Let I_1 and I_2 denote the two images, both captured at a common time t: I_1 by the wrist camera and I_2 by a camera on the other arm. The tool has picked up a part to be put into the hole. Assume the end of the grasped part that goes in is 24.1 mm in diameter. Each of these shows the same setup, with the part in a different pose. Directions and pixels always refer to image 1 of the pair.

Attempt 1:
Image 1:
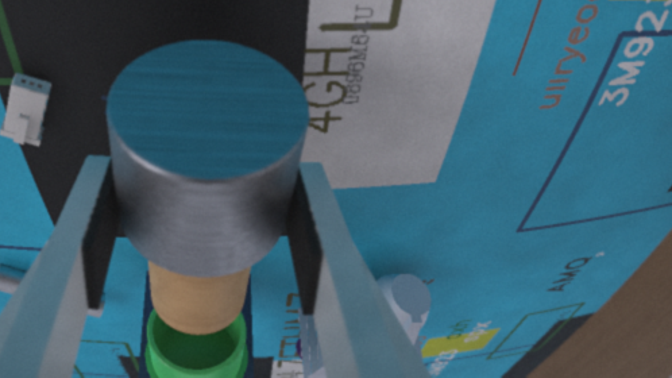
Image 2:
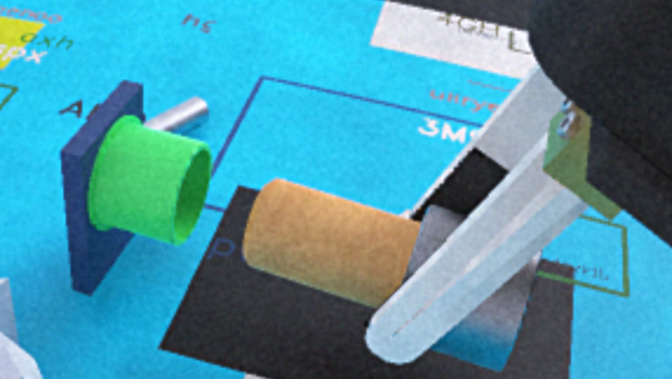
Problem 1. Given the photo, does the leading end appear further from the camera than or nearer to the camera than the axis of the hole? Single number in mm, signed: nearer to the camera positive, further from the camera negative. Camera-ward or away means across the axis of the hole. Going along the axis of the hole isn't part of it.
-2
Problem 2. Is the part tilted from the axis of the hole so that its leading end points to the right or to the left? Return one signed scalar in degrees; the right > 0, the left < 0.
-1
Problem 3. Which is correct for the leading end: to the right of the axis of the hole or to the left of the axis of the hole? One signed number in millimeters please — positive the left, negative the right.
0
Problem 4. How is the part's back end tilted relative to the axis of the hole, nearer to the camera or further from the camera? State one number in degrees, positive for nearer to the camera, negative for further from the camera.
-1
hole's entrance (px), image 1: x=196, y=329
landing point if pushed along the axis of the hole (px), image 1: x=197, y=323

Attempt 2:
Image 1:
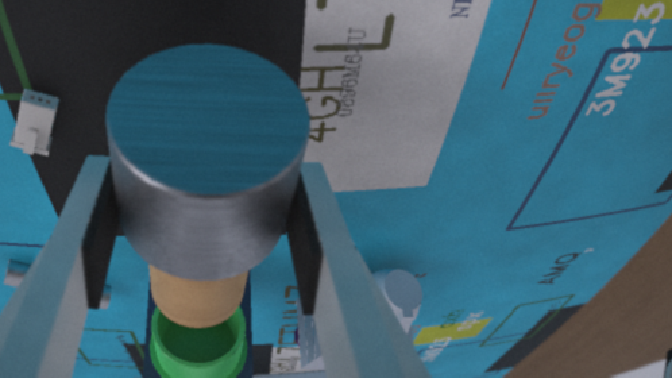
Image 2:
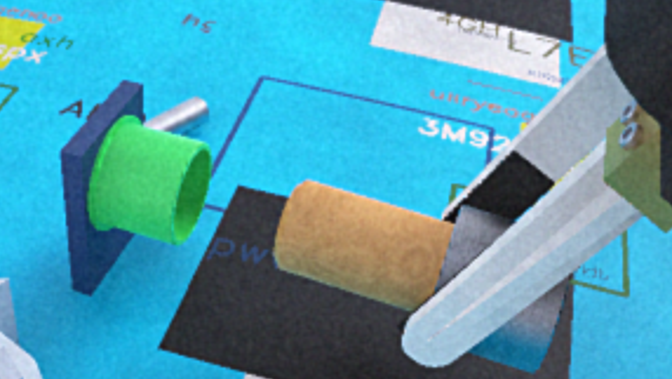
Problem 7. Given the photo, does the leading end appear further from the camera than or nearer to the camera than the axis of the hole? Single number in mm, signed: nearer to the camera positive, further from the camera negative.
0
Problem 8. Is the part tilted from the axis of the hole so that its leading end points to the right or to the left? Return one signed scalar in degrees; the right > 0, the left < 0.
-1
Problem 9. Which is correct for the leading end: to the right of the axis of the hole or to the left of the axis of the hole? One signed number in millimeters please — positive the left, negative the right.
0
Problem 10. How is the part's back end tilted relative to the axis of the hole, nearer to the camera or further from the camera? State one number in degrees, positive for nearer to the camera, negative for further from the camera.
0
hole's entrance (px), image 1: x=198, y=324
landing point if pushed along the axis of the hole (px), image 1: x=197, y=323

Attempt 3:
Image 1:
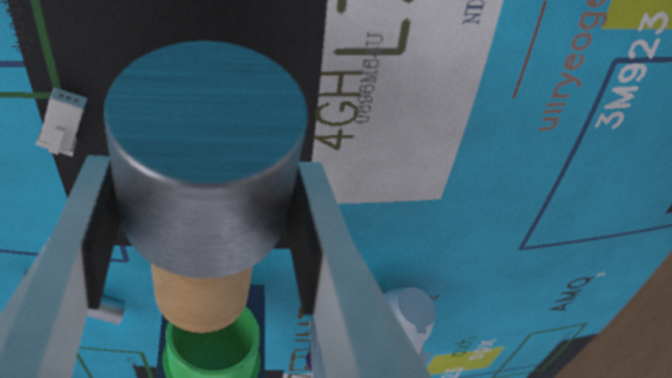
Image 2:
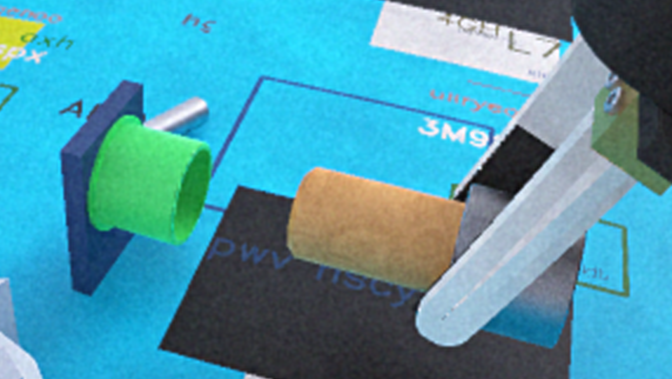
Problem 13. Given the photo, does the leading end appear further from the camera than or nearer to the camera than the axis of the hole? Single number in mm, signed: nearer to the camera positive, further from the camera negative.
+2
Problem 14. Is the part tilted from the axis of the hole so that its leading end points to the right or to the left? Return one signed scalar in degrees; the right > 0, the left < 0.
0
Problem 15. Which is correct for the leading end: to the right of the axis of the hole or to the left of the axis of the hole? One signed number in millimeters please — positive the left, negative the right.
+4
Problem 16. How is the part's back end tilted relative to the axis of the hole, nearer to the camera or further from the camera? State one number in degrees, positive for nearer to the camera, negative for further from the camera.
+3
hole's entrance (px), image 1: x=213, y=333
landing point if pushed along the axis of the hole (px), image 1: x=200, y=337

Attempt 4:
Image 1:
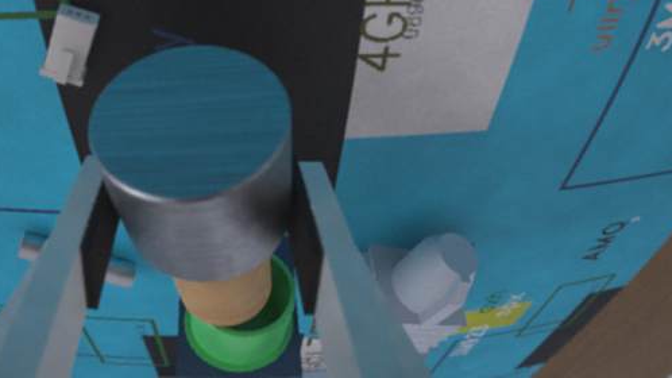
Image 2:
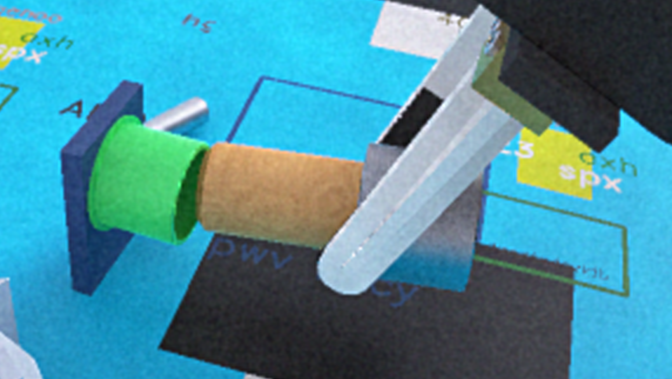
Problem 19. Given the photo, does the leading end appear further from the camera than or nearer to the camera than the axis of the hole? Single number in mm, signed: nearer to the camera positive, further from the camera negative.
+1
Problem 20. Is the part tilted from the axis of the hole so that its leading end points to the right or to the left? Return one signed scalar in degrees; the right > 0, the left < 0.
+7
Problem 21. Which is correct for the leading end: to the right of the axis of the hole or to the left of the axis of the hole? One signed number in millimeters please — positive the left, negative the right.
+5
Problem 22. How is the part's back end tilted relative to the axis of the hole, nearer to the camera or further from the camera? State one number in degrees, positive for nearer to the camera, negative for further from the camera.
+4
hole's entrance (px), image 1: x=243, y=289
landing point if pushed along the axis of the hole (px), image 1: x=225, y=289

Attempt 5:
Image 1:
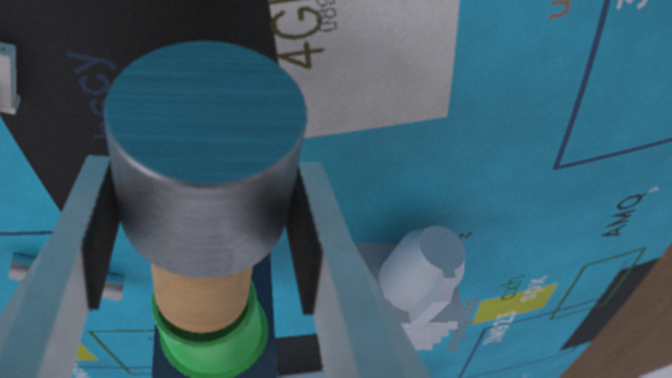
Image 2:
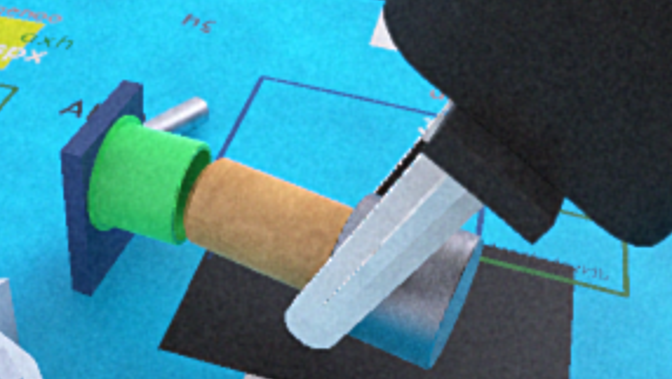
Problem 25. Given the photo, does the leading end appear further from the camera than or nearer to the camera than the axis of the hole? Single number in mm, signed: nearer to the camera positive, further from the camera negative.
0
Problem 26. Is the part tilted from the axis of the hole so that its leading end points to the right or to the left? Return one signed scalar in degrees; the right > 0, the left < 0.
-8
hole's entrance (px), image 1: x=202, y=299
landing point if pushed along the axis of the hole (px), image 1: x=202, y=298

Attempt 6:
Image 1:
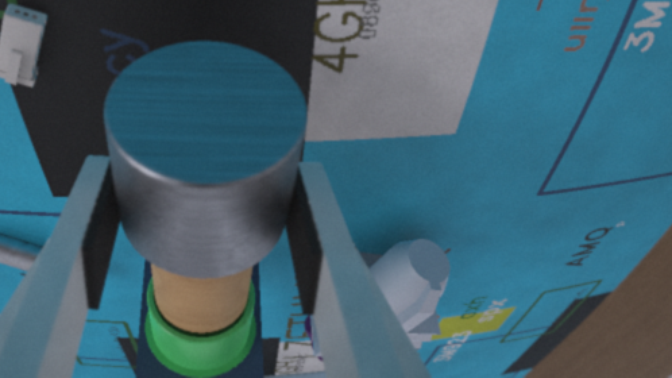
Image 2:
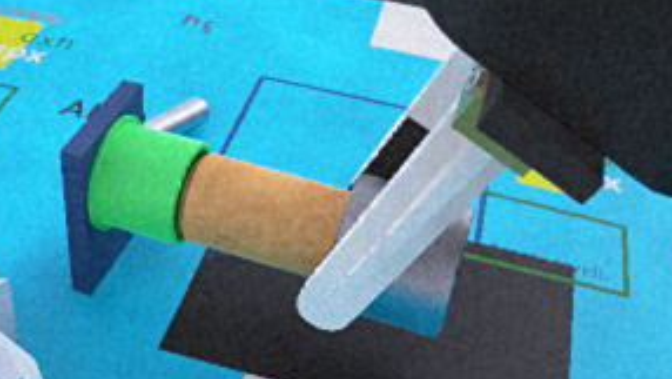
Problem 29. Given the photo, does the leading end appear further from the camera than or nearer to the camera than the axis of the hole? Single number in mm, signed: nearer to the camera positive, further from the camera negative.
0
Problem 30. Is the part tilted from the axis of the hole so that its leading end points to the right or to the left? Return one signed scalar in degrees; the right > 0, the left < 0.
0
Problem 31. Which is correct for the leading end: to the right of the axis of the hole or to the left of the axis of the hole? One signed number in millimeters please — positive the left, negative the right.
0
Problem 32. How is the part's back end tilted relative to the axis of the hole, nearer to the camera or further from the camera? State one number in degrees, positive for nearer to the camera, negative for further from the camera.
0
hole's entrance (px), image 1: x=201, y=294
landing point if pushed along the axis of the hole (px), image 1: x=201, y=294
